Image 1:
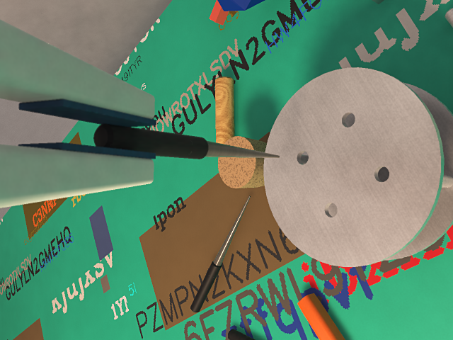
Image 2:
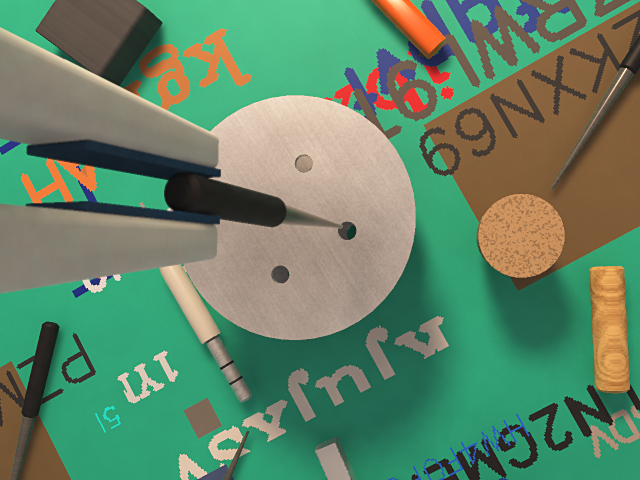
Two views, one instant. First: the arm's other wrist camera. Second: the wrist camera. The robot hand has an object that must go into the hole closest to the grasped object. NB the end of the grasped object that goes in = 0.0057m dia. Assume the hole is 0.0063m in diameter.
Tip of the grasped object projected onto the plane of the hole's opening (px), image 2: (346, 228)
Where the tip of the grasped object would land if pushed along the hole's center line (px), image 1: (302, 159)
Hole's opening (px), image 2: (347, 230)
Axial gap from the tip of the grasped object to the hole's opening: 18 mm
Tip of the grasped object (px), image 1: (278, 156)
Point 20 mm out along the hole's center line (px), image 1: (274, 154)
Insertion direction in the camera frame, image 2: [0.13, 0.01, 0.99]
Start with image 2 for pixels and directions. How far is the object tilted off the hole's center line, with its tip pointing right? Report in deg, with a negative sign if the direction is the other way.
11
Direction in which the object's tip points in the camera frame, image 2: [0.31, 0.04, 0.95]
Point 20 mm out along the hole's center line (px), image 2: (340, 228)
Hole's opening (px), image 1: (302, 157)
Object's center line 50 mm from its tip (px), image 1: (209, 149)
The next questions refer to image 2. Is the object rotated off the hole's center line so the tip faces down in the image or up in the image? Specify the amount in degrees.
Down, 1°
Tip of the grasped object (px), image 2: (341, 226)
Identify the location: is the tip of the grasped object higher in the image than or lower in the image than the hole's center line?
Higher
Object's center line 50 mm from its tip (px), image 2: (280, 213)
